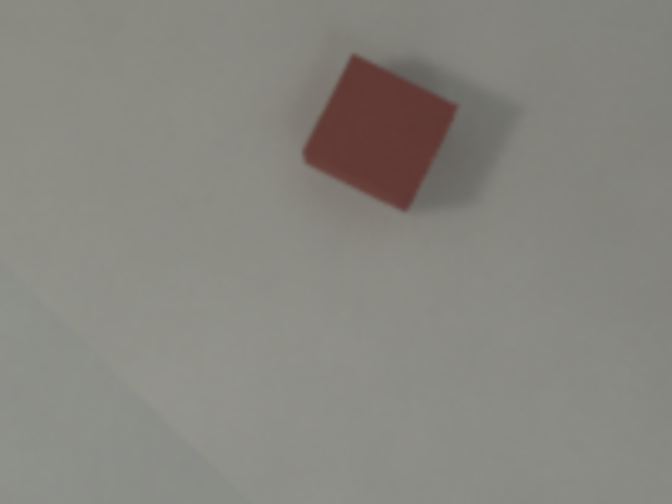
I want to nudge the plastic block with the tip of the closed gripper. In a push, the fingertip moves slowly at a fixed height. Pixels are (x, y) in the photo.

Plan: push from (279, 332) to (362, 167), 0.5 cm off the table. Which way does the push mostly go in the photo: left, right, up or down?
up

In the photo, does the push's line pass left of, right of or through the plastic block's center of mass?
Through it

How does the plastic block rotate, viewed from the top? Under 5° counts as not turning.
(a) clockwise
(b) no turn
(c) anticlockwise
b
